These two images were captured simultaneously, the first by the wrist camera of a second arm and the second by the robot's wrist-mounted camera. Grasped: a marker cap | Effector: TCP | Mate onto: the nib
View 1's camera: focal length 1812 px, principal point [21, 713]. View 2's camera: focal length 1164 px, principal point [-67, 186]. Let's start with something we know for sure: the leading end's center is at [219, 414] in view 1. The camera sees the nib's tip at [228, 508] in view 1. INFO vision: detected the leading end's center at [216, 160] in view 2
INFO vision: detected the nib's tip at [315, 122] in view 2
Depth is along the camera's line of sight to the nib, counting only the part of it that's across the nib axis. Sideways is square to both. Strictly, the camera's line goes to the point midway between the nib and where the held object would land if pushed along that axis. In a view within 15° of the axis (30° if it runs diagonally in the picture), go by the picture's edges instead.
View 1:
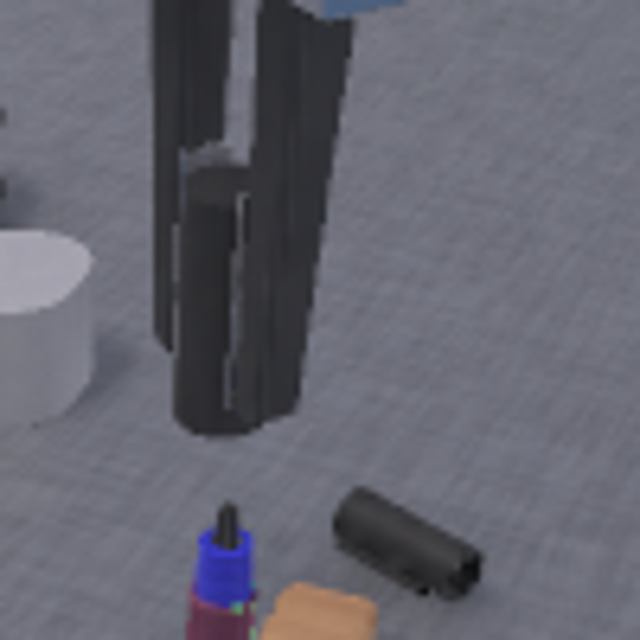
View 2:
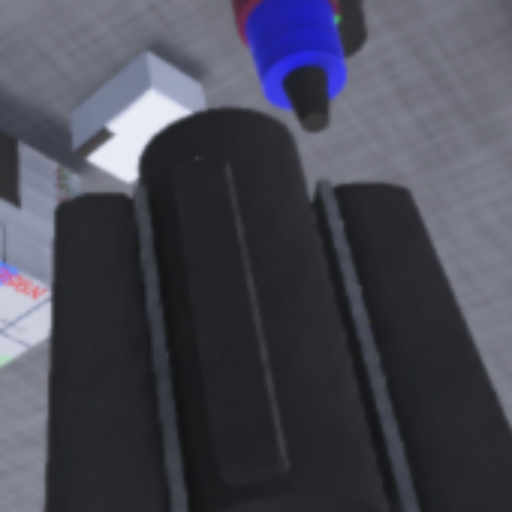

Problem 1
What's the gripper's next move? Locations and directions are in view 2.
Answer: Shift the marker cap 9.1 mm to the right and 7.2 mm away from the viewer. Then slide it straight on.

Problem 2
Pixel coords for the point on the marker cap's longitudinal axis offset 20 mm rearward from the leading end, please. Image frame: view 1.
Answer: [227, 287]

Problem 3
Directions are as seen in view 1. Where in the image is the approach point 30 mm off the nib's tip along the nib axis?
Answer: [241, 317]

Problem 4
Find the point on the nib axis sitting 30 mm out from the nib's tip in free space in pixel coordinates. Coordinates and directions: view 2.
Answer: [391, 403]

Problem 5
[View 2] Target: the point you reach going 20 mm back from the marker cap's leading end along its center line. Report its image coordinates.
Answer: [252, 356]

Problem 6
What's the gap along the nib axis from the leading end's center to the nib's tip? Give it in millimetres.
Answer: 8.3 mm

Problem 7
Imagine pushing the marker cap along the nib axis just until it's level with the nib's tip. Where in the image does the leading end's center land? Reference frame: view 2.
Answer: [203, 93]

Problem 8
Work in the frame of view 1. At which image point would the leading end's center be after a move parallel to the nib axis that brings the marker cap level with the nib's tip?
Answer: [216, 463]
